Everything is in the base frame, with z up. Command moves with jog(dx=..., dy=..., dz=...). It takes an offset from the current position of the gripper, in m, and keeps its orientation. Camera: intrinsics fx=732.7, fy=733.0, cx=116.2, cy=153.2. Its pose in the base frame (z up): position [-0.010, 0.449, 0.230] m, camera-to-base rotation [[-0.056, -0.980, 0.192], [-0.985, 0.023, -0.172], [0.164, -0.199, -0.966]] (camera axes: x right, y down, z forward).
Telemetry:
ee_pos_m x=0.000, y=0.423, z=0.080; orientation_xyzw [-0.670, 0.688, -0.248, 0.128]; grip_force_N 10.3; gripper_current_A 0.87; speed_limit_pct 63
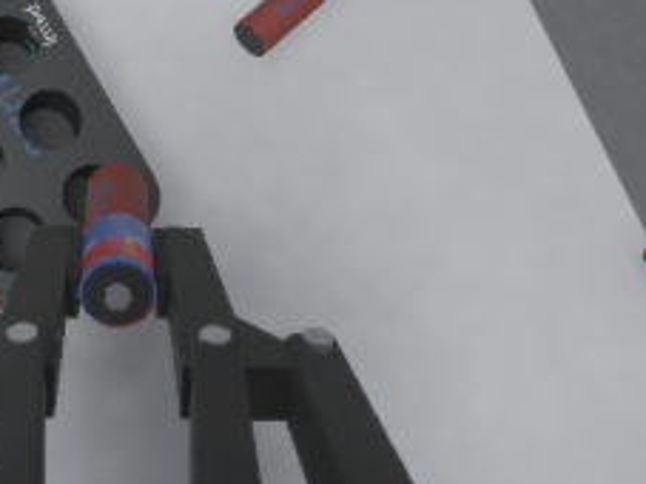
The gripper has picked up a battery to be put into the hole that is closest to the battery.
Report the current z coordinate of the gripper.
0.080 m

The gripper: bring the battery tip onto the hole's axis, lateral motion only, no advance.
jog(dx=0.000, dy=0.004, dz=0.000)

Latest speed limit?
63%
